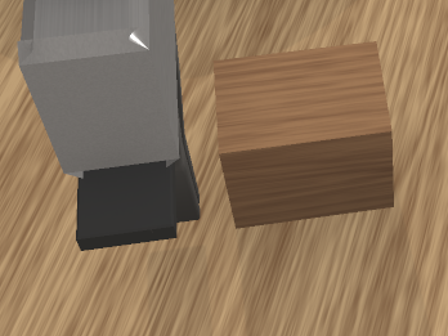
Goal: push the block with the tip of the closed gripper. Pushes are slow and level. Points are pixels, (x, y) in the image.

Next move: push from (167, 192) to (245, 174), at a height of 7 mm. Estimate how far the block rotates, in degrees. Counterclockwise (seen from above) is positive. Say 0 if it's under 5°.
0
